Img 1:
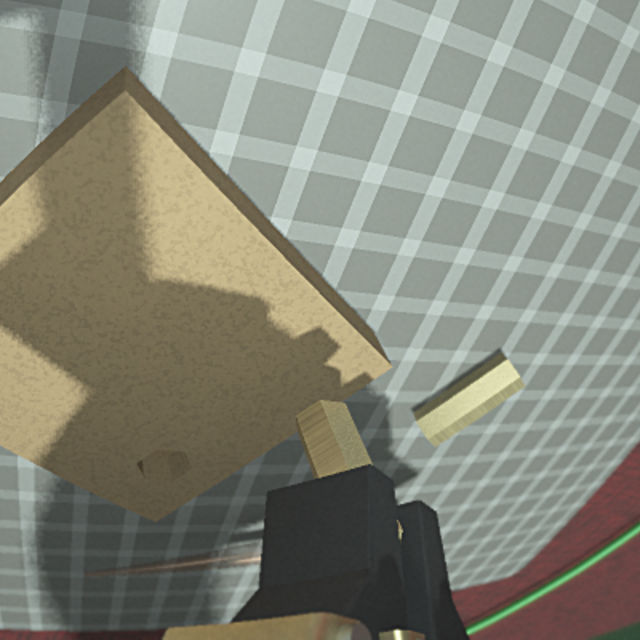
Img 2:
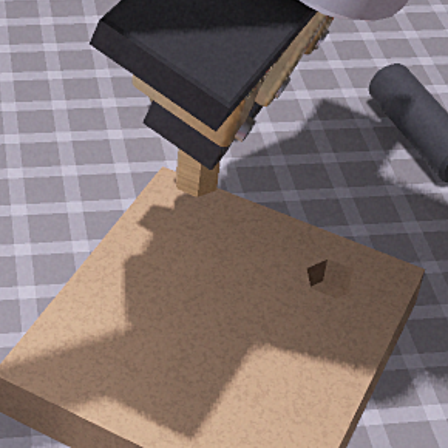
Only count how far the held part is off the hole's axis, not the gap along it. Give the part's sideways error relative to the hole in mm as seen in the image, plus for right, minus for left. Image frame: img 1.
+29 mm

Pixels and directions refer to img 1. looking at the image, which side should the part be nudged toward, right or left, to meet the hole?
left

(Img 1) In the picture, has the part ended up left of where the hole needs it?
No

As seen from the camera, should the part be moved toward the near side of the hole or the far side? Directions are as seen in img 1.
far

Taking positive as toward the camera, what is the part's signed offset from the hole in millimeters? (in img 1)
+15 mm

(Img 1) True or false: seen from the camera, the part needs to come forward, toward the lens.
False
